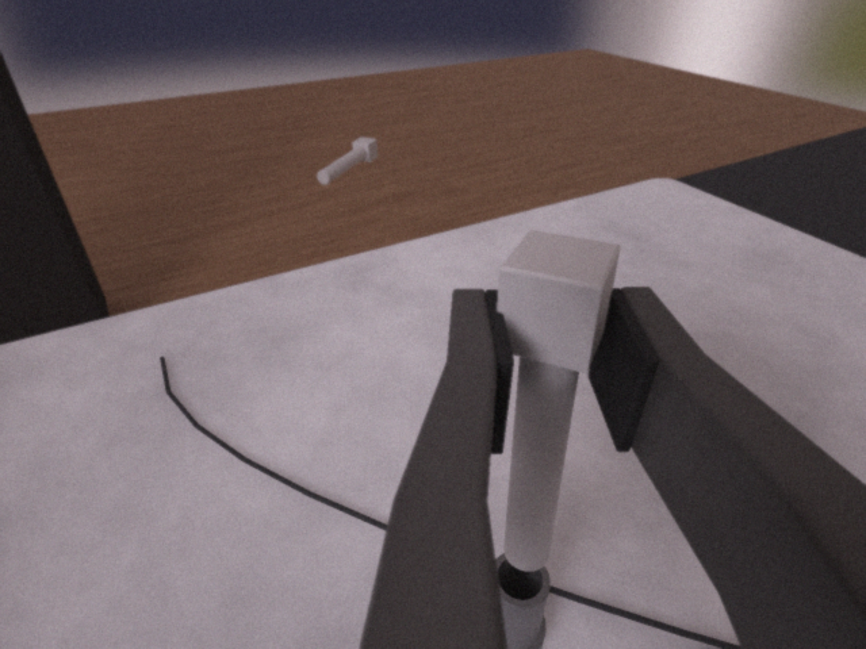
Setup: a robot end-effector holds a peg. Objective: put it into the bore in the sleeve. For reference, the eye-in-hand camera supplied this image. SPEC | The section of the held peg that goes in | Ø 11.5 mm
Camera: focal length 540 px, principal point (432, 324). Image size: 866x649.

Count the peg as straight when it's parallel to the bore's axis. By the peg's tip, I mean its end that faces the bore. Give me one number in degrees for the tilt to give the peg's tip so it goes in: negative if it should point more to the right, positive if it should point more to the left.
+2°
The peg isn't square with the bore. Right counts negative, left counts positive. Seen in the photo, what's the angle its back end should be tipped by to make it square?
-2°
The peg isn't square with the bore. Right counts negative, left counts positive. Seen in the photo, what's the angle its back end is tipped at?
2°
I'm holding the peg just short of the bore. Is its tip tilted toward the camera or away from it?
Toward the camera.
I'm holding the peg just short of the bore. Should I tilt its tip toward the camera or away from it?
Away from the camera.
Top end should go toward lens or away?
toward
